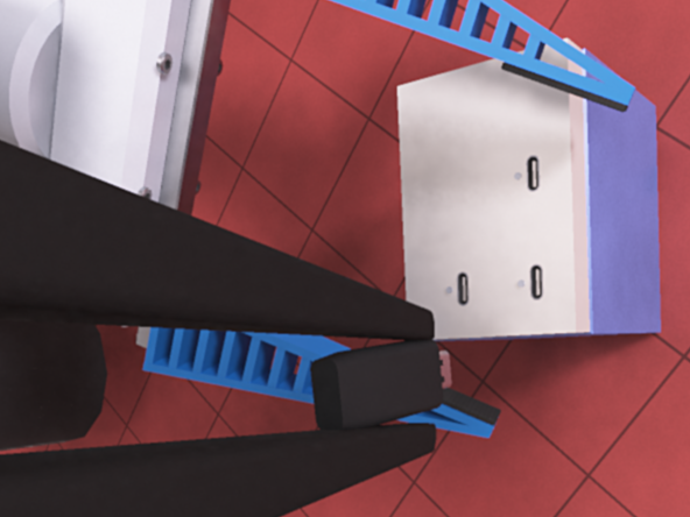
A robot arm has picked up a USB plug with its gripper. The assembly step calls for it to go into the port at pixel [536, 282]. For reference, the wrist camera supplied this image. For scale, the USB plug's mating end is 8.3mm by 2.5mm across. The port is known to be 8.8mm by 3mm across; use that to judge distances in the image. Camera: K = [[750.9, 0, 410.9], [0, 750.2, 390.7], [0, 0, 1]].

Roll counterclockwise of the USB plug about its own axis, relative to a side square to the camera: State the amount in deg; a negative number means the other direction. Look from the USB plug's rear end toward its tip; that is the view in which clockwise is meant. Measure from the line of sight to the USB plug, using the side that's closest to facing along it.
-10
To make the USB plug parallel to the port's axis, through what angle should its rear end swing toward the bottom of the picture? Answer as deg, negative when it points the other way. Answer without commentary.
-5
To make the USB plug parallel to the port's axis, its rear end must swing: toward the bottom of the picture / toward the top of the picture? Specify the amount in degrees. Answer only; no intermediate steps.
Up, 5°
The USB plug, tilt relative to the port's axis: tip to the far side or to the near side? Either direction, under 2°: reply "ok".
Near side
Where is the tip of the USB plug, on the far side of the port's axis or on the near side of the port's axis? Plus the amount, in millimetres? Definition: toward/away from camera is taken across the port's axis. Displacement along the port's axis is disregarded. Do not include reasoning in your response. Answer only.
Far side, 2 mm
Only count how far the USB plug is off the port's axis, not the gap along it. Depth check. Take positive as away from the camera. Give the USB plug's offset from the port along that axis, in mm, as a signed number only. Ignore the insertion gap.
+2
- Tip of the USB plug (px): [446, 369]
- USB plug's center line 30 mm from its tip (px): [355, 389]
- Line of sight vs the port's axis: 25°
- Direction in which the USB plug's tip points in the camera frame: [0.62, -0.15, 0.77]
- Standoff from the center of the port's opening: 41 mm
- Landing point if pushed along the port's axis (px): [526, 362]
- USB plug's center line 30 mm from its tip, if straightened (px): [363, 376]
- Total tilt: 6°
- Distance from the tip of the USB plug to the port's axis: 21 mm
